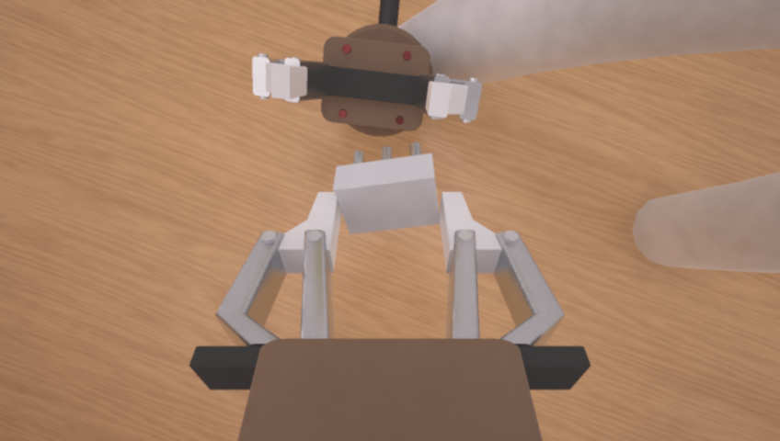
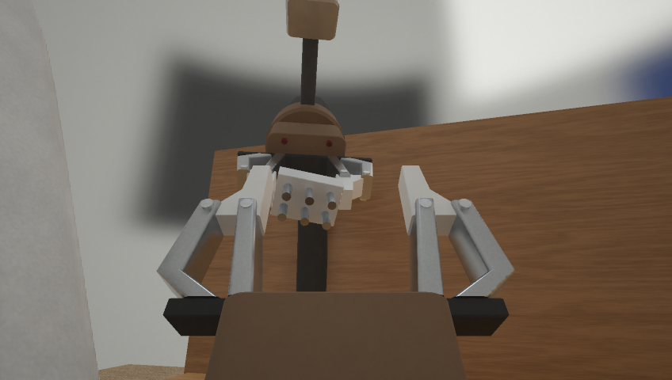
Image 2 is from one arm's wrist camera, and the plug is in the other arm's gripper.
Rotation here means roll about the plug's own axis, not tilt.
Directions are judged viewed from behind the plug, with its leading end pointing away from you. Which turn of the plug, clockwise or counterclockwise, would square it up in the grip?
Clockwise

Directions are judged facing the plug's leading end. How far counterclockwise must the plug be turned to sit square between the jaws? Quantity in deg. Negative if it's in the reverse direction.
10

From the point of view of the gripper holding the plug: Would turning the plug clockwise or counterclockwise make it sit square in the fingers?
Clockwise

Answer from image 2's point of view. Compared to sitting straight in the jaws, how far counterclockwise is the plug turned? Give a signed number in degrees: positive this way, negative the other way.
-10
